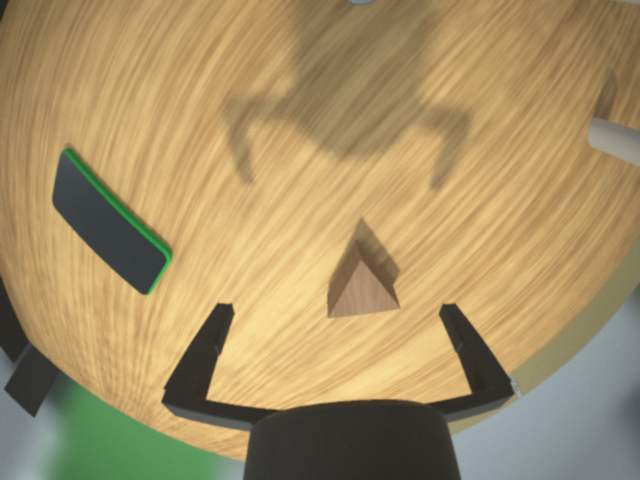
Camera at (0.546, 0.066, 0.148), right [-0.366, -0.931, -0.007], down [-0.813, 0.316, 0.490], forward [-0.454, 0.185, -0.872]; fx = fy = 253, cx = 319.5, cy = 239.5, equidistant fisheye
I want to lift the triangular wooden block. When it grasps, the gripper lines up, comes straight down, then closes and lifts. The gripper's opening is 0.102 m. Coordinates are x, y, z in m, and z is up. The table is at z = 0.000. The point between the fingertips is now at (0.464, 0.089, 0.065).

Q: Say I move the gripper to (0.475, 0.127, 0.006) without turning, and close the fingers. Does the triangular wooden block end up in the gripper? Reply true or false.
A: false
